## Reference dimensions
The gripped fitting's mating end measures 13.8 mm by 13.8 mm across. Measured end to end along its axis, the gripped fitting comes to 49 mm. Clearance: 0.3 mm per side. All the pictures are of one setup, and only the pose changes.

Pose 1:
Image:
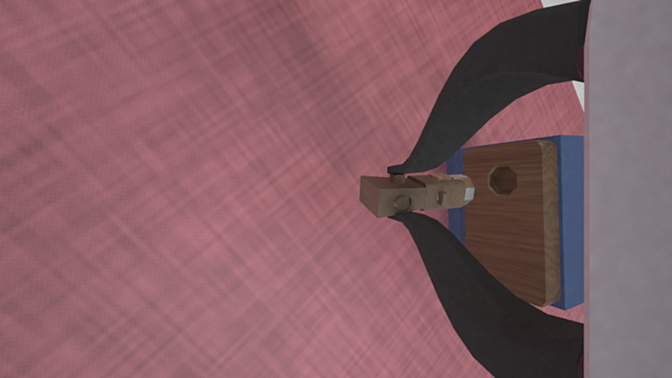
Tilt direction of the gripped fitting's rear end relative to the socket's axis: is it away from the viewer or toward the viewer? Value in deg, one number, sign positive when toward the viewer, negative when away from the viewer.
-12
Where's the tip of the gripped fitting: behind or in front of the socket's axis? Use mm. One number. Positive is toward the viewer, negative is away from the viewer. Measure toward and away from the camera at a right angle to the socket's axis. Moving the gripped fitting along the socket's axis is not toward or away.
-0.3
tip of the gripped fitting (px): [464, 189]
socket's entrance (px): [501, 180]
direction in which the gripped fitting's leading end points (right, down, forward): [0.97, -0.05, 0.24]
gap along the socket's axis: 27.6 mm

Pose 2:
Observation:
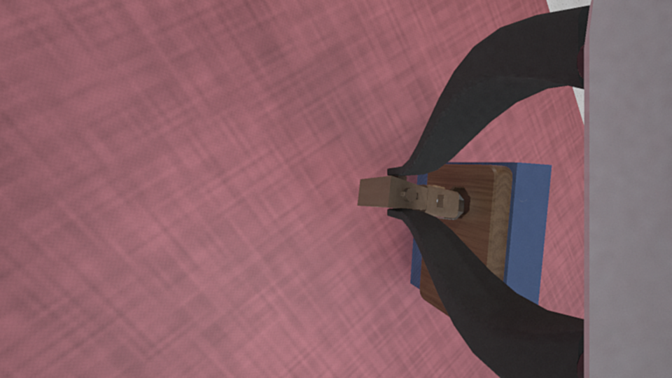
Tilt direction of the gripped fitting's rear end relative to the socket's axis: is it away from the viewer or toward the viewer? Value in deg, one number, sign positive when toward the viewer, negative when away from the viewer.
5
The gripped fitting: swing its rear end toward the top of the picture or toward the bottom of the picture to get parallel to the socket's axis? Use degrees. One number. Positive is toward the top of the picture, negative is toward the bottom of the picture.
-7
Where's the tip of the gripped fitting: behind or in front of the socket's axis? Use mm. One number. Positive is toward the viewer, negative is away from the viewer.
-0.8
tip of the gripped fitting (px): [453, 206]
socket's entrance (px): [457, 201]
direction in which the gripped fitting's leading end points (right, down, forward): [0.88, 0.16, 0.44]
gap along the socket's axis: 2.1 mm

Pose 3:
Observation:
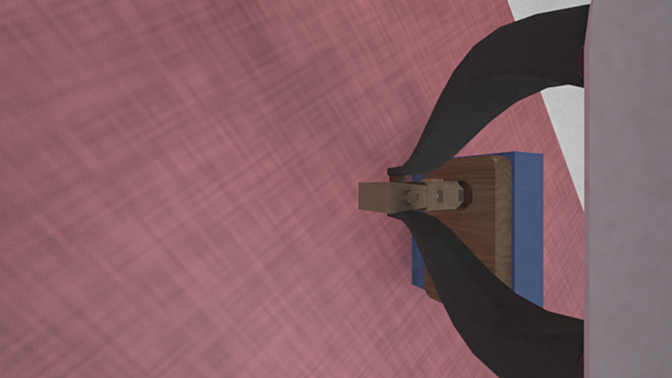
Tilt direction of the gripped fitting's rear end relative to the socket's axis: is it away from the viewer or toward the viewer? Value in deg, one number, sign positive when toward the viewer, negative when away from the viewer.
0
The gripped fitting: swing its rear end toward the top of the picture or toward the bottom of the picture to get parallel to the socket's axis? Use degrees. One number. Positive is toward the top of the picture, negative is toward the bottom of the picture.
0
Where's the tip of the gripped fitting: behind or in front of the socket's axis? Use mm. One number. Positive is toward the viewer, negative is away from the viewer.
0.0
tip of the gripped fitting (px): [452, 194]
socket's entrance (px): [458, 194]
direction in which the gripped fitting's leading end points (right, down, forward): [0.89, 0.00, 0.46]
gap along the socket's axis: 4.4 mm

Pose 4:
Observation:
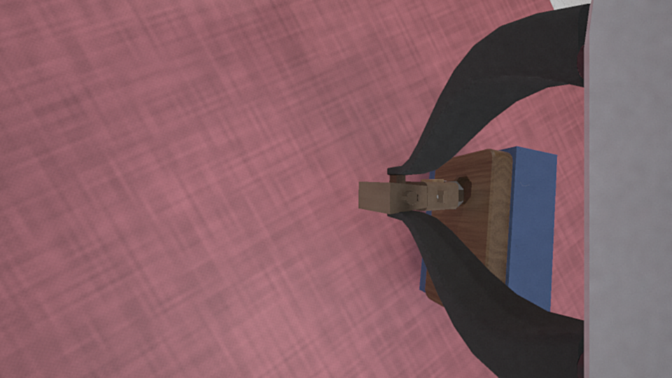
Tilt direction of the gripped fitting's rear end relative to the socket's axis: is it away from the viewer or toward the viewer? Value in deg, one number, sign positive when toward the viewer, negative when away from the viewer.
14
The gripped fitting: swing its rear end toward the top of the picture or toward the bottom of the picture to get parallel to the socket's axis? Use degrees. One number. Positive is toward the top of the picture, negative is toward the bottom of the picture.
7
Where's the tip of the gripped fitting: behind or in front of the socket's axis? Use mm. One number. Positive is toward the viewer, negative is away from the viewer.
0.3
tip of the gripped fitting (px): [452, 194]
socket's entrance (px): [460, 190]
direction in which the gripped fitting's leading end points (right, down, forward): [0.89, 0.00, 0.46]
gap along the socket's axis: 4.2 mm
